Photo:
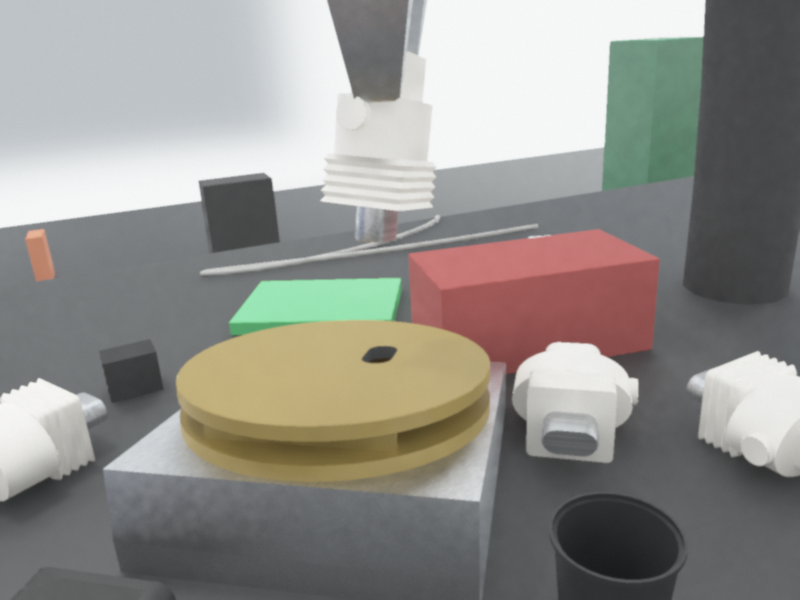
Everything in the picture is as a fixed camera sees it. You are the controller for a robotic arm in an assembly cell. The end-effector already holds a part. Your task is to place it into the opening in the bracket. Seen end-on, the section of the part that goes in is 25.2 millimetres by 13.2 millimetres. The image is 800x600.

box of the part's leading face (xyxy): [355, 236, 394, 242]
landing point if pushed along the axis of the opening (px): (379, 354)
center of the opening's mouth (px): (379, 354)
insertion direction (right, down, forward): [0.03, 0.97, 0.23]
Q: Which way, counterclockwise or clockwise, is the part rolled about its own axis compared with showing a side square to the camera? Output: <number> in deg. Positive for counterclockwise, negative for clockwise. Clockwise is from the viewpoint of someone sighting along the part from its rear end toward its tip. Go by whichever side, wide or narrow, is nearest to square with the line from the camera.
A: -25
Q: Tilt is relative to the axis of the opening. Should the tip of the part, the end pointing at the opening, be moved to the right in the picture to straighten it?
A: Yes
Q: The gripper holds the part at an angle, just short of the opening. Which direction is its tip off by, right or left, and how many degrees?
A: Left, 7 degrees
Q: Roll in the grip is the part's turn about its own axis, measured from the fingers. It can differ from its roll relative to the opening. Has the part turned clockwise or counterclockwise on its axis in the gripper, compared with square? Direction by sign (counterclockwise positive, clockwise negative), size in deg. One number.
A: -18
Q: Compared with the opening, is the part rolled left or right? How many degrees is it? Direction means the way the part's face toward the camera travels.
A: 12 degrees left
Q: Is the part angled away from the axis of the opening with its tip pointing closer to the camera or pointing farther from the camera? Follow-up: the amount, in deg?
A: 1 degree closer
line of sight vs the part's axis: 83 degrees
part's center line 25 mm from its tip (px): (380, 182)
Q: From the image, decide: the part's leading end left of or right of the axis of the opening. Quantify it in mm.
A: 0.1 mm left
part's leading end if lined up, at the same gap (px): (375, 239)
